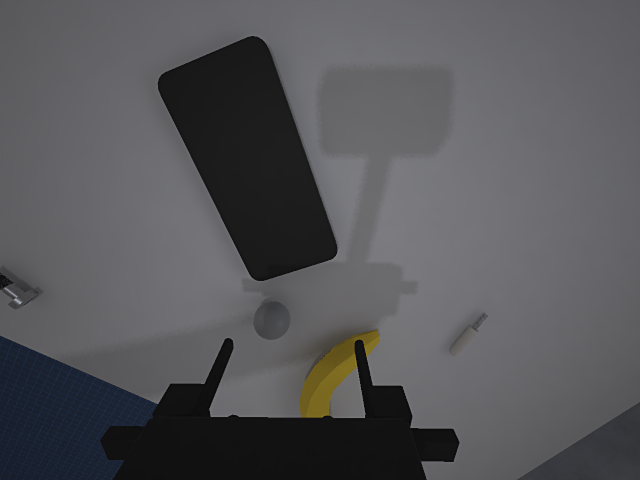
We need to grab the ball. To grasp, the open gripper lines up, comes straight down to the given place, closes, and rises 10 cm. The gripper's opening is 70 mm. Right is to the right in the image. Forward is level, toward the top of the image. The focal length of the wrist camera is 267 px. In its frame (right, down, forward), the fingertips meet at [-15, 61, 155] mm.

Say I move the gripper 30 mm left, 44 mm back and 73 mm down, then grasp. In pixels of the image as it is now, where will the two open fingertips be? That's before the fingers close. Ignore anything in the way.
[230, 324] and [308, 325]

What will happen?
It's held firmly, and lifts cleanly.

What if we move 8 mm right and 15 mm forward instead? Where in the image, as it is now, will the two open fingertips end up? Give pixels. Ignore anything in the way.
[244, 322] and [369, 324]

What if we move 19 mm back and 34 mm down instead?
[250, 330] and [347, 331]

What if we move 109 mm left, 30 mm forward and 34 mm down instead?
[78, 270] and [185, 272]

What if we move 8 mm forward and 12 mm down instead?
[238, 319] and [352, 320]

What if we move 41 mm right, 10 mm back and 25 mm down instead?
[306, 328] and [408, 329]

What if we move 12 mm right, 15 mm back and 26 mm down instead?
[265, 333] and [366, 334]

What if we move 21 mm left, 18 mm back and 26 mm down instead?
[217, 336] and [318, 337]

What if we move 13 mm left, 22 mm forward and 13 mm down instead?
[213, 298] and [331, 299]
